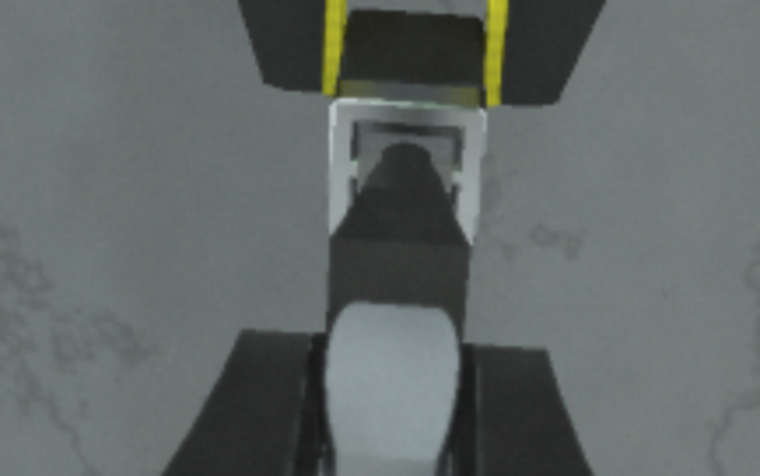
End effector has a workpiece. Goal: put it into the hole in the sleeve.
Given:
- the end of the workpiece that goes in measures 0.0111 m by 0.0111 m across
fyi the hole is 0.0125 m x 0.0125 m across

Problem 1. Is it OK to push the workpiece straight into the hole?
Yes. It's lined up and straight, so push it straight in.
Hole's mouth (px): [405, 174]
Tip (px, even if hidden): [405, 175]
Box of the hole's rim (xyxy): [351, 124, 459, 224]
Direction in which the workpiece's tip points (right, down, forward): [0.01, -0.48, 0.88]
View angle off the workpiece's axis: 24 deg
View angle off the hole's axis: 24 deg
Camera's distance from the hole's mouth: 20.9 cm
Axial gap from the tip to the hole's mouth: 0 mm
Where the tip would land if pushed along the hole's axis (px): [405, 174]
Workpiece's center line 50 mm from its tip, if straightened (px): [390, 393]
